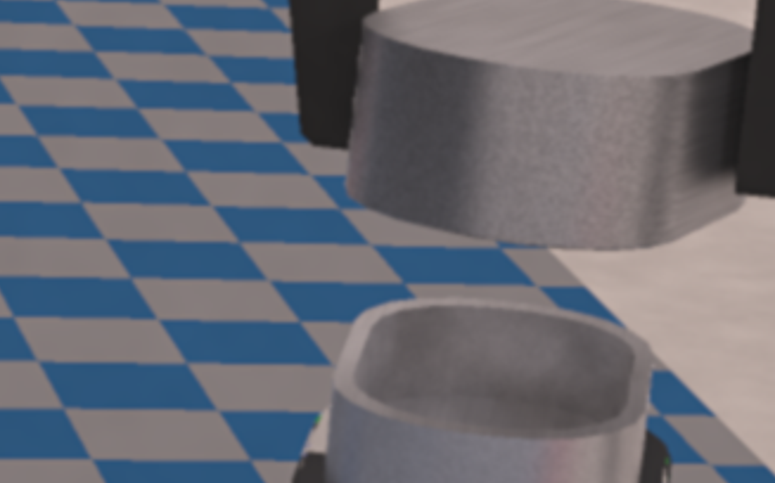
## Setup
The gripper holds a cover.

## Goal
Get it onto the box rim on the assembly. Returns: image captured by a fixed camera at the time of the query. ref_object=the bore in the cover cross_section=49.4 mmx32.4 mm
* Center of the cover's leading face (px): (548, 196)
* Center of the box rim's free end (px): (496, 364)
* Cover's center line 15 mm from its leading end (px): (565, 59)
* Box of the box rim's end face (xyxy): [333, 298, 653, 438]
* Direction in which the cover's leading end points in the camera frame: [-0.11, 0.97, 0.23]
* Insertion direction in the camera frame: [-0.09, 0.96, 0.27]
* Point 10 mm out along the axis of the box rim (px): (506, 271)
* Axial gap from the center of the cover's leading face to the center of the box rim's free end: 12 mm
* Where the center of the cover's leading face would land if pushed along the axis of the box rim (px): (537, 302)
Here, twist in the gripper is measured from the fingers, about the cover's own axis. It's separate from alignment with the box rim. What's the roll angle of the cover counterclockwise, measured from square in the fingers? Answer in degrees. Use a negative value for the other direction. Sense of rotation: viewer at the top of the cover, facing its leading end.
-17
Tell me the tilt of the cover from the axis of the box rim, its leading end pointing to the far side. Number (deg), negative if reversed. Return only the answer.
-3
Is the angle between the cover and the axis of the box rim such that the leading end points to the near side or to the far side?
Near side
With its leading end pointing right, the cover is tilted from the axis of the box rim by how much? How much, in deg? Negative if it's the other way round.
-1
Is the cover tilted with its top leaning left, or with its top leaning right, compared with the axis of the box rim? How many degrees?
Right, 1°
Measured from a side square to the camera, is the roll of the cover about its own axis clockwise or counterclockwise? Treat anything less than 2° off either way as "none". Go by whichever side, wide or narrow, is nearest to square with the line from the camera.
Clockwise
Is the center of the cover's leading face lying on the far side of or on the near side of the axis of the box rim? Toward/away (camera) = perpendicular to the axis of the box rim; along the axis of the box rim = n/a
Far side
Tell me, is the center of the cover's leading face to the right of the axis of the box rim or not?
Yes
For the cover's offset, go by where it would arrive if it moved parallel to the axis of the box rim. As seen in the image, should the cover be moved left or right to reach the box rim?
Left
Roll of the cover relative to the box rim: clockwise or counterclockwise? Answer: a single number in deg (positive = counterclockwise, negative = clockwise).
-17
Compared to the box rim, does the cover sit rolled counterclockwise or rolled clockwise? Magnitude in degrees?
Clockwise, 17°
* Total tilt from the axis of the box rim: 3°
